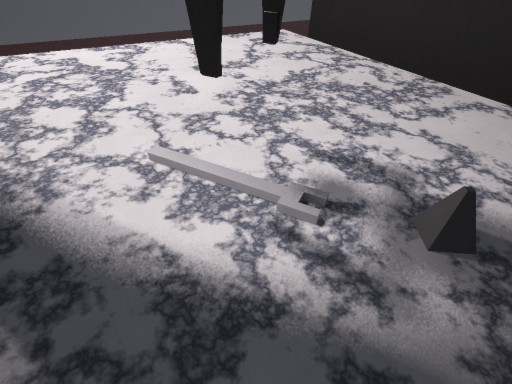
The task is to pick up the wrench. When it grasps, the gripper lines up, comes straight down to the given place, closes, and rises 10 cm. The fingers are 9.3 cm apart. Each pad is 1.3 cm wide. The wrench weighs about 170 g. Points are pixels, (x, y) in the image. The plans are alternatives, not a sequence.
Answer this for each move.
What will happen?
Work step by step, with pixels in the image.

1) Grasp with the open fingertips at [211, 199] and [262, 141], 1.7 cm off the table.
Way in: clear.
Between the pads: nothing. They close 0.8 cm short of it.
Answer: The fingers miss it, and close on air.

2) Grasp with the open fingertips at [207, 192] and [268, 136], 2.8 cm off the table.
Way in: clear.
Between the pads: nothing. They close 2.0 cm short of it.
Answer: The fingers miss it, and close on air.
